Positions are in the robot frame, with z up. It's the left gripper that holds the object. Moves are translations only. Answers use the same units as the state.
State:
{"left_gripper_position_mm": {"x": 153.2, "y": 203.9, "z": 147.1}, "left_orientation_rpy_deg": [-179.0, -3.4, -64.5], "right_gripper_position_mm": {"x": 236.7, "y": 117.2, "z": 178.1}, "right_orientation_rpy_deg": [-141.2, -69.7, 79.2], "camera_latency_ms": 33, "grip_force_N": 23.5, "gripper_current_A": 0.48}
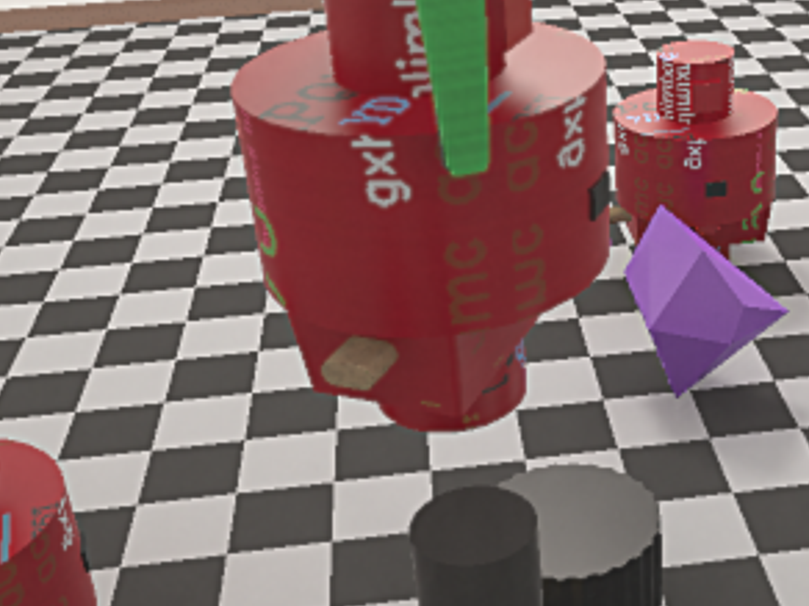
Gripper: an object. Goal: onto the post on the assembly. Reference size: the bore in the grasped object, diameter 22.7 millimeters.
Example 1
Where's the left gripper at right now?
{"x": 153.2, "y": 203.9, "z": 147.1}
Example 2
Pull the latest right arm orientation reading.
[-141.2, -69.7, 79.2]
